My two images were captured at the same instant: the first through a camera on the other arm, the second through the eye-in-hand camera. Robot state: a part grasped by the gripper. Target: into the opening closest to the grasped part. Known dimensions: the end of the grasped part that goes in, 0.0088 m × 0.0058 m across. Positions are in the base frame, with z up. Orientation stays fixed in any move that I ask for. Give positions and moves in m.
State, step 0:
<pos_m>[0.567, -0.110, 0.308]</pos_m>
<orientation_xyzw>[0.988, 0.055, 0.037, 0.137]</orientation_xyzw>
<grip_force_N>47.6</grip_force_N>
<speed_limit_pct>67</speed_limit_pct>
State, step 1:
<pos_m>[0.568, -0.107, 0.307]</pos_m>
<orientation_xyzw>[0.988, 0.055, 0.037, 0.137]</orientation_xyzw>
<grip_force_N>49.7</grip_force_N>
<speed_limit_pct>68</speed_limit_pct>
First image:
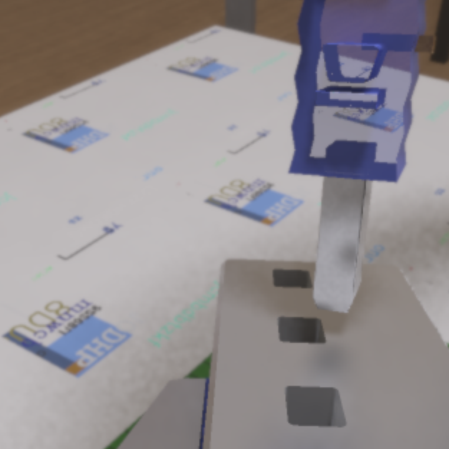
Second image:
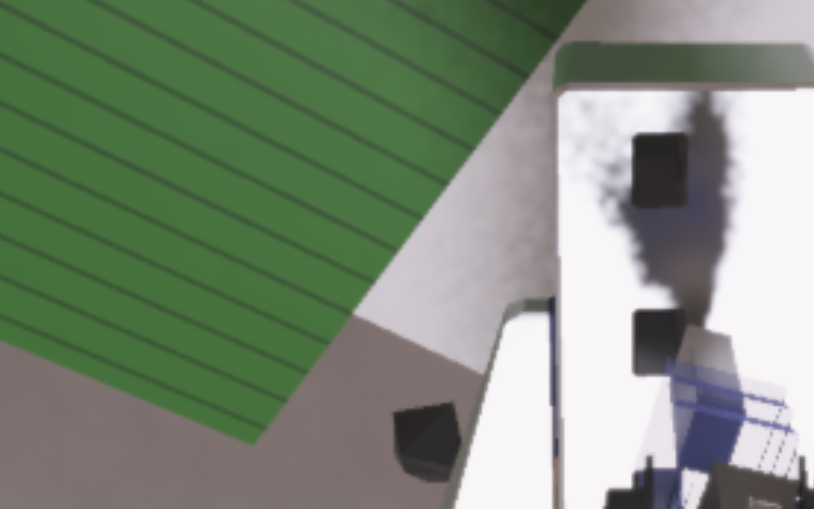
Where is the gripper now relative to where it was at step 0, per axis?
[0.001, 0.003, -0.001]
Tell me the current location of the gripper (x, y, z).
[0.568, -0.107, 0.307]
